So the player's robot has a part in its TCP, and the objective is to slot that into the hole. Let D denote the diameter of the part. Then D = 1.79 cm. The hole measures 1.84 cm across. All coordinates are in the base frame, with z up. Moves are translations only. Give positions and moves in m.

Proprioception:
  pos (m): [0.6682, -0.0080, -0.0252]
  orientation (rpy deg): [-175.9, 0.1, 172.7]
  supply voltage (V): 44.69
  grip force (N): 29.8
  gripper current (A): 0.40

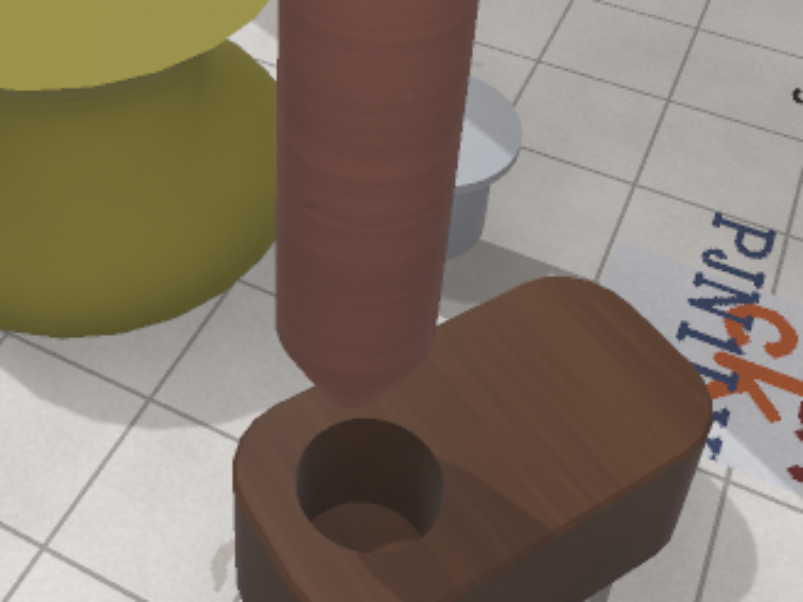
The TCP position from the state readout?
[0.6682, -0.0080, -0.0252]

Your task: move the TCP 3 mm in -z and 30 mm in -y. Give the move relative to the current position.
[0.0000, -0.0300, -0.0030]

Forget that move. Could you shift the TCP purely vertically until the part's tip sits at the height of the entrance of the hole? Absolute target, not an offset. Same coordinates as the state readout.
[0.6682, -0.0080, -0.0416]
